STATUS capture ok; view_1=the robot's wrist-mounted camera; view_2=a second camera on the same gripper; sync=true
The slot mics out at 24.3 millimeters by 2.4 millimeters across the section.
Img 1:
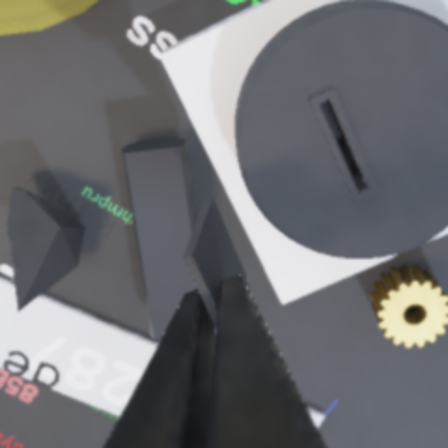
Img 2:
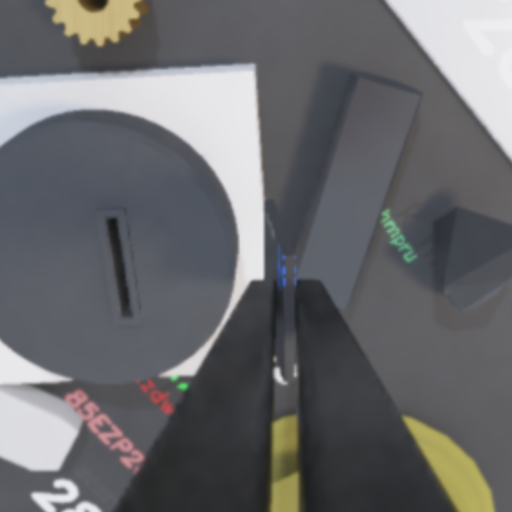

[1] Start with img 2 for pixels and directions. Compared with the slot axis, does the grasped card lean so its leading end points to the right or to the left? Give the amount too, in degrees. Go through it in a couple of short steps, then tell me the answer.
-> Leading end at (268, 255)
30 mm back along its center line: (287, 316)
If it were straight, that would be at (264, 318)
The difference has a component of 21.2 px to the right
At about 5.72 px/mm, that's 21.2 / 5.72 = 3.7 mm
Its tail end leans asin(3.7 / 30) = 7° that way, so its leading end points to the left
=> left, 7 degrees

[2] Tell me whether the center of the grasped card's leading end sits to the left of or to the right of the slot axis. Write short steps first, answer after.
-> Leading end at (268, 255), slot at (119, 269)
Gap along the axis ≈ 11.4 mm
Pushed straight in, it lands at (269, 236)
Its miss has a component of 134.7 px to the right
Scale that way ≈ 4.51 px/mm
Offset = 134.7 / 4.51 = 29.9 mm
=> right

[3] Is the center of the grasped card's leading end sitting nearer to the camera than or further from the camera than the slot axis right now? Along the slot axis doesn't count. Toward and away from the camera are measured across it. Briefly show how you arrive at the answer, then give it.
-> Img 2: leading end at (268, 255), slot at (119, 269)
Img 1: leading end at (227, 242), slot at (344, 146)
Let g be the gap along the axis, d the offset away from img 2's camera, and s the offset to the right in img 2
s ≈ 29.9 mm
In img 2 it looks -16.4 mm out along the axis: 0.43 g + 0.89 d - 0.17 s = -16.4
In img 1 it looks 4.5 mm out along the axis: 0.29 g - 0.84 d - 0.47 s = 4.5
Solving: g = 11.3 mm, d = -18.2 mm
=> nearer

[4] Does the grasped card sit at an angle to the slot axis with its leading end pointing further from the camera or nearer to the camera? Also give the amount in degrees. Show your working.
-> Leading end at (268, 255)
30 mm back along its center line: (287, 316)
If it were straight, that would be at (264, 318)
The difference has a component of 7.6 px nearer to the camera
At about 5.23 px/mm, that's 7.6 / 5.23 = 1.5 mm
Its tail end leans asin(1.5 / 30) = 3° that way, so its leading end points further from the camera
=> further, 3 degrees
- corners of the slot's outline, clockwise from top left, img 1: (320, 104), (329, 99), (368, 188), (359, 192)
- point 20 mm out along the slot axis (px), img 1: (358, 169)
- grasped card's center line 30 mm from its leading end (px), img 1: (212, 302)
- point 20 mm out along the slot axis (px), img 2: (100, 307)
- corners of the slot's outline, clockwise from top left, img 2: (105, 218), (116, 218), (131, 317), (121, 318)
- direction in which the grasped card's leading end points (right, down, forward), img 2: [-0.13, -0.42, 0.90]
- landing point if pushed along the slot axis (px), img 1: (227, 226)
